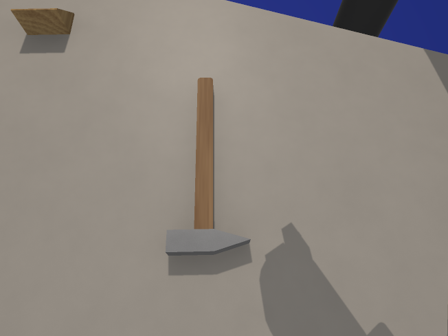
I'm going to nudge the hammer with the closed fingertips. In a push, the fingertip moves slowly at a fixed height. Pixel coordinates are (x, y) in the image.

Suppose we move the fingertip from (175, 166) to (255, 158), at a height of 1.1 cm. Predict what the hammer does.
It slides, and turns clockwise by about 45° (seen from above).
